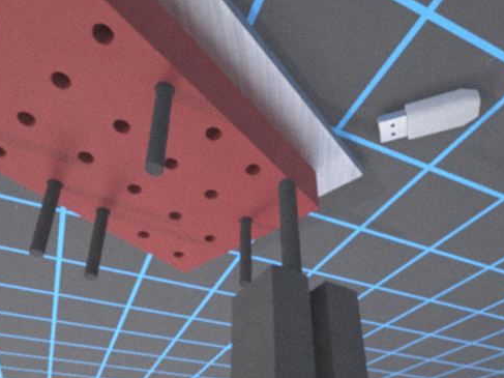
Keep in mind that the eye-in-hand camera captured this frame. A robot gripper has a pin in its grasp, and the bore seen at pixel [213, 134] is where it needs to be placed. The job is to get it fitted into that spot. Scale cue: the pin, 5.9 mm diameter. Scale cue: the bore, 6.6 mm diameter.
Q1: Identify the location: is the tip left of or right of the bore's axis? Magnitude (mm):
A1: 26 mm right

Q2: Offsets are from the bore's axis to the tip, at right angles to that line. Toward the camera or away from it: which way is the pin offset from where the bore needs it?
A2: Toward

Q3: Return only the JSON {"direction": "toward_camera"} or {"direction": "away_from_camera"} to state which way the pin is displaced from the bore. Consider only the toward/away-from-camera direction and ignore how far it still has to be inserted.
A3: {"direction": "toward_camera"}

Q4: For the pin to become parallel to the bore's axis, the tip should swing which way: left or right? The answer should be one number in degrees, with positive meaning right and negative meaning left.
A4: 0
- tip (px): (286, 180)
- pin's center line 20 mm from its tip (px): (289, 229)
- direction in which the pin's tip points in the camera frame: [0.00, -0.89, 0.46]
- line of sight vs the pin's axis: 47 degrees

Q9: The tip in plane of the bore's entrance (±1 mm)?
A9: no
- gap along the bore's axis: 35 mm
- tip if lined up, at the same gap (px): (210, 204)
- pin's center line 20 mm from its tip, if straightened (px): (289, 229)
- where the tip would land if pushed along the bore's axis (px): (282, 108)
